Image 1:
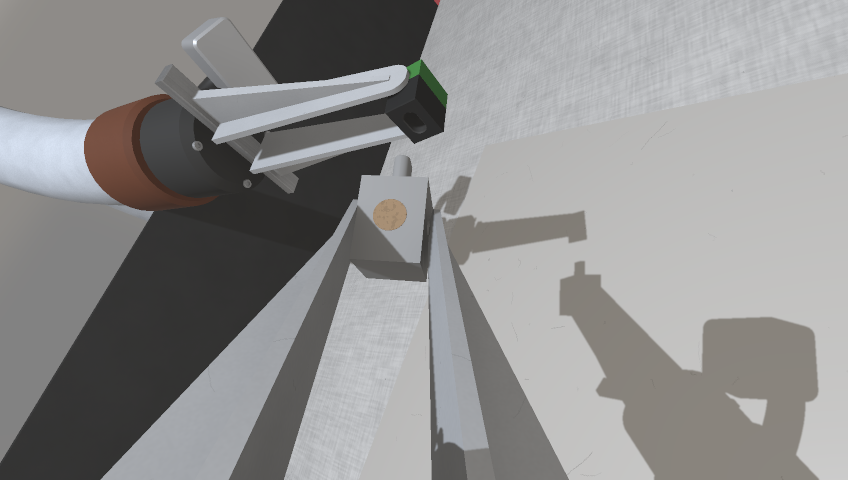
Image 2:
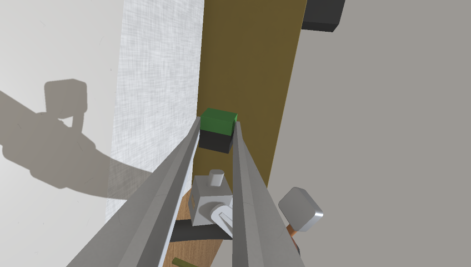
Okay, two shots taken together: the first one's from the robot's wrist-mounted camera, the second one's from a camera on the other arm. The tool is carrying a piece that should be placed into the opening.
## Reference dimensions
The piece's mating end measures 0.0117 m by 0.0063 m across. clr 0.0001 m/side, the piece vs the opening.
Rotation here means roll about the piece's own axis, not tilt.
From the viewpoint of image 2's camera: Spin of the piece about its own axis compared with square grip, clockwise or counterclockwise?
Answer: Clockwise
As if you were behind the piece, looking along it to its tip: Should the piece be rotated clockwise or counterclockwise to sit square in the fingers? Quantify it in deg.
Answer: Clockwise, 11°
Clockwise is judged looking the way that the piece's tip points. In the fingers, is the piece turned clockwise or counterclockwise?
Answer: Counterclockwise
